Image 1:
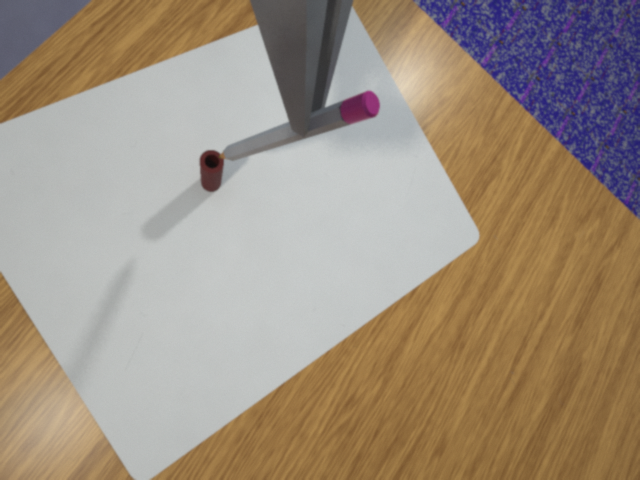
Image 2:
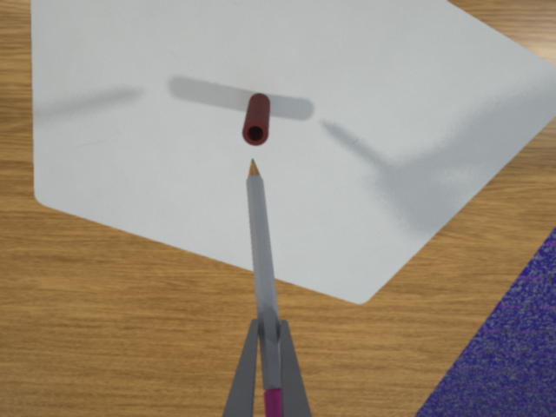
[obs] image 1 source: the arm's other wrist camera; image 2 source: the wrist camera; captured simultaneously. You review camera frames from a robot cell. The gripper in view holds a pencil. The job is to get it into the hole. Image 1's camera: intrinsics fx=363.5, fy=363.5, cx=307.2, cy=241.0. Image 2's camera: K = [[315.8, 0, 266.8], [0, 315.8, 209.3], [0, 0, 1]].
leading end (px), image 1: (219, 157)
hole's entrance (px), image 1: (211, 161)
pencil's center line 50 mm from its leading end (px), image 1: (261, 142)
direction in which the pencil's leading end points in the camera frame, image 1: [-0.62, -0.03, 0.79]
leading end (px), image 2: (252, 158)
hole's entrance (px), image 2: (255, 133)
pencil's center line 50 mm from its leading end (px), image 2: (260, 240)
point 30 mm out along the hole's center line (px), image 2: (252, 156)
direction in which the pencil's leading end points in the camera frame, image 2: [-0.10, -0.86, 0.50]
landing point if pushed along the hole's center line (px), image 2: (254, 142)
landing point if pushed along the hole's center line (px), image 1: (218, 167)
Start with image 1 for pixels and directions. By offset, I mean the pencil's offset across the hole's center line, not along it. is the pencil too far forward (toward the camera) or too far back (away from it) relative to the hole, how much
too far forward, 3.5 mm
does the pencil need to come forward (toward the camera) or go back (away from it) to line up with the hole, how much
back, 3.5 mm
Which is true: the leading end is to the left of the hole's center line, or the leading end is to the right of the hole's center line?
right
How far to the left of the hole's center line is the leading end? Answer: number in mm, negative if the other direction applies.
-4.6
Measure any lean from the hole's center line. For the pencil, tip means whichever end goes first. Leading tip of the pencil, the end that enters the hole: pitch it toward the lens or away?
Toward the lens
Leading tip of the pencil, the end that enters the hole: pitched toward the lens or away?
Away
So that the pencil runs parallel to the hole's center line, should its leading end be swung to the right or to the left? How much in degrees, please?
right, 23°
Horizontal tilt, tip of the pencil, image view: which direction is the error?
Left
